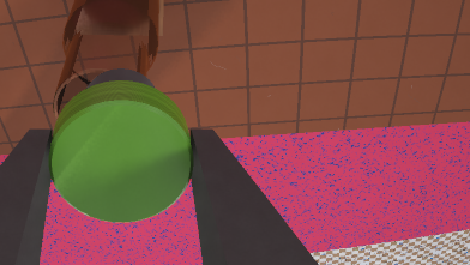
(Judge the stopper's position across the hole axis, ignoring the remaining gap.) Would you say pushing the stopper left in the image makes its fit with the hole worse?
No
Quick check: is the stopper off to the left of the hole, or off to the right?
It's off to the right.
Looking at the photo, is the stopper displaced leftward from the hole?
No
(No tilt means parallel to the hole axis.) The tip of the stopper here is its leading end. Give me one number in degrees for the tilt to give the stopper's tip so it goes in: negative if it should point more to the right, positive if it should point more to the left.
-2.8°
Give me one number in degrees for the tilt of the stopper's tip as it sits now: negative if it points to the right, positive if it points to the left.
+2.8°
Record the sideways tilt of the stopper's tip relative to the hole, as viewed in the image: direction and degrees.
Left, 2.8°
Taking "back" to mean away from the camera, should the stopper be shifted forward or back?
back
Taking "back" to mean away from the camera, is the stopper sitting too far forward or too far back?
too far forward
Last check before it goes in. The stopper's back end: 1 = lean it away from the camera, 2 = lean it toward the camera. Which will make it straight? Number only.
1
